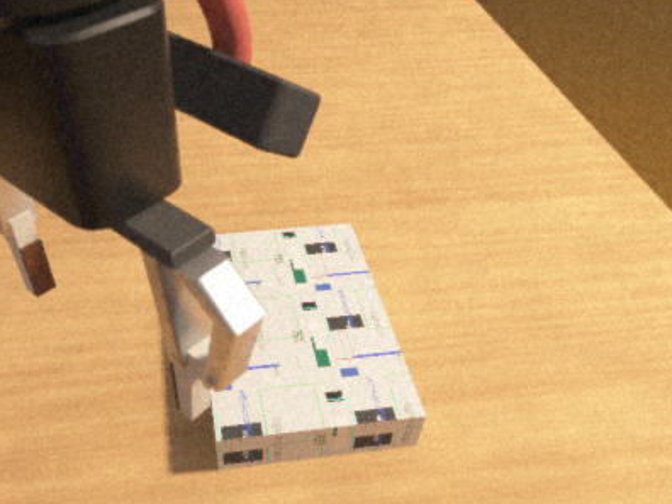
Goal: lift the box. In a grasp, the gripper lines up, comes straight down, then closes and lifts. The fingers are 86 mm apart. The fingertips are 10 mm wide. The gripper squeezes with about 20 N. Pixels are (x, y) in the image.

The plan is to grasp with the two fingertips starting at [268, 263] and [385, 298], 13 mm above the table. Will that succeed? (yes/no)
no
